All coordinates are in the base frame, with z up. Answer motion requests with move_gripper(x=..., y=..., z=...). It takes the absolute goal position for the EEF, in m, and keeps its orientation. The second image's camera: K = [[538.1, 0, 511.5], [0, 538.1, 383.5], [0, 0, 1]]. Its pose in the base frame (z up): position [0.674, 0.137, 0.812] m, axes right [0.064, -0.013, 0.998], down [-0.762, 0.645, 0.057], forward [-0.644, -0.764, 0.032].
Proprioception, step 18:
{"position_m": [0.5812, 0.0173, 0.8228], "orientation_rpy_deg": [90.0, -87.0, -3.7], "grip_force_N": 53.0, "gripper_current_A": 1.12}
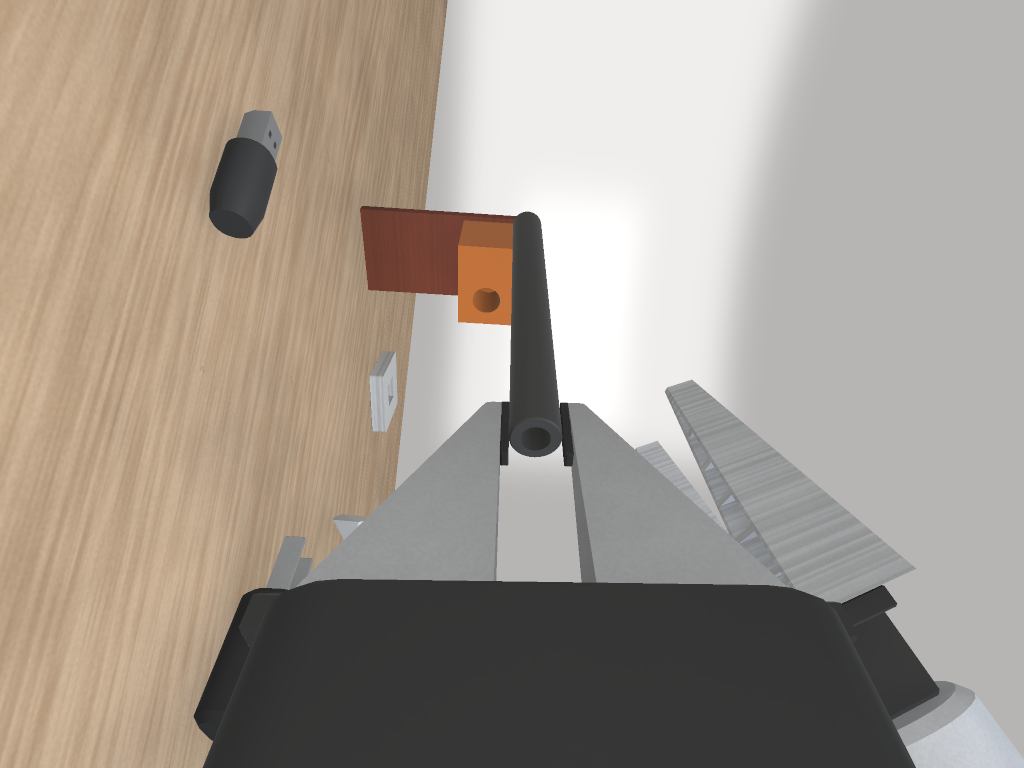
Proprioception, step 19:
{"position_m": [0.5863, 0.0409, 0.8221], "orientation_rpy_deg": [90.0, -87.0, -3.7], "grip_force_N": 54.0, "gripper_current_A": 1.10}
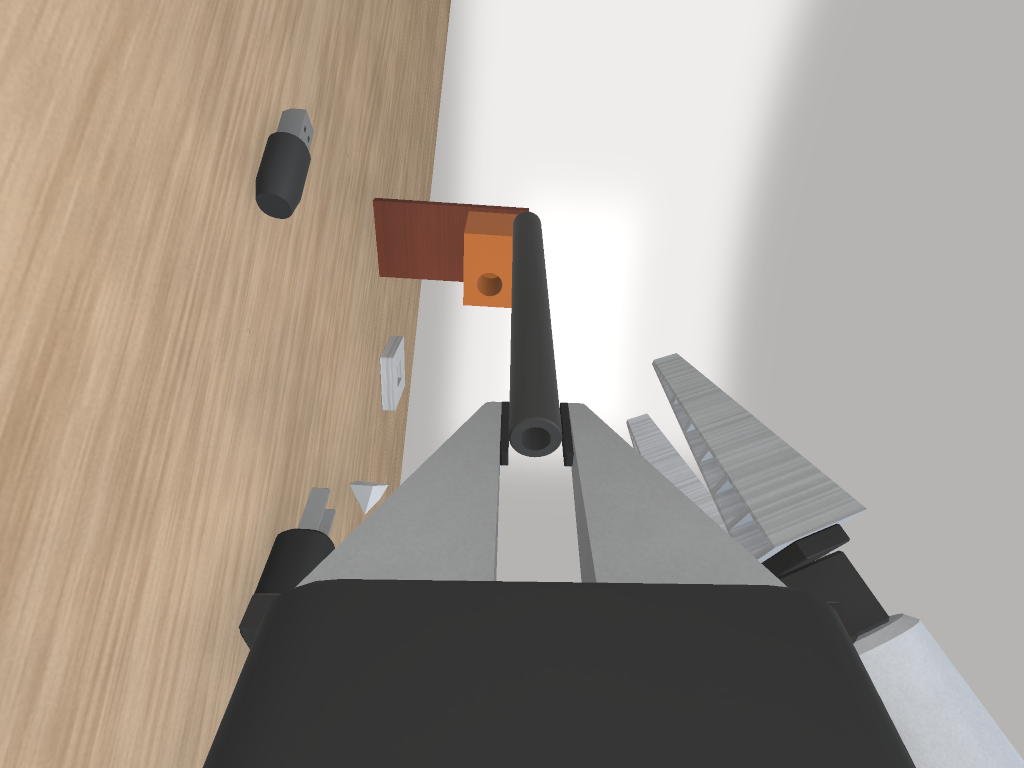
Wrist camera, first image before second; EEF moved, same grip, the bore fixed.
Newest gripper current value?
1.10 A

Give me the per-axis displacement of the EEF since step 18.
[0.0051, 0.0236, -0.0007]

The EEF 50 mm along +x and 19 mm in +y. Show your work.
Now at [0.5863, 0.0409, 0.8221]
Move by [0.0500, 0.0190, 0.0000]
x: 0.5863 + 0.0500 = 0.6363
y: 0.0409 + 0.0190 = 0.0599
z: 0.8221 + 0.0000 = 0.8221
Answer: move_gripper(x=0.6363, y=0.0599, z=0.8221)
